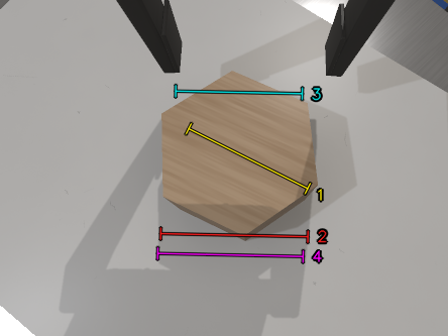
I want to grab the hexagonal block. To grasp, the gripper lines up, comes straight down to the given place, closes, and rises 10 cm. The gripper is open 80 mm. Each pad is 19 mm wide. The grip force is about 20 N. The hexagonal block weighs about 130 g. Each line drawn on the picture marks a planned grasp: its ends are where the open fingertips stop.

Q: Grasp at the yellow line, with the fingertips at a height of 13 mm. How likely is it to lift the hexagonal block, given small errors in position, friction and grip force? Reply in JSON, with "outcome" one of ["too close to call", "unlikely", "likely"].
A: {"outcome": "unlikely"}
